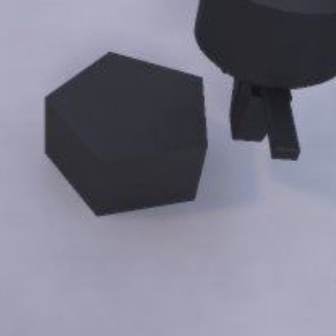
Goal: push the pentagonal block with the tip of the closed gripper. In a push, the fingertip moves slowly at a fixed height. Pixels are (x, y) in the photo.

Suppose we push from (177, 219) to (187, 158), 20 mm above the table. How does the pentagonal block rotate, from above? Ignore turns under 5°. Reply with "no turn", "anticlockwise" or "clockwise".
anticlockwise

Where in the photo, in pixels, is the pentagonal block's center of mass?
(129, 132)

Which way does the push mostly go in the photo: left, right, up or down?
up
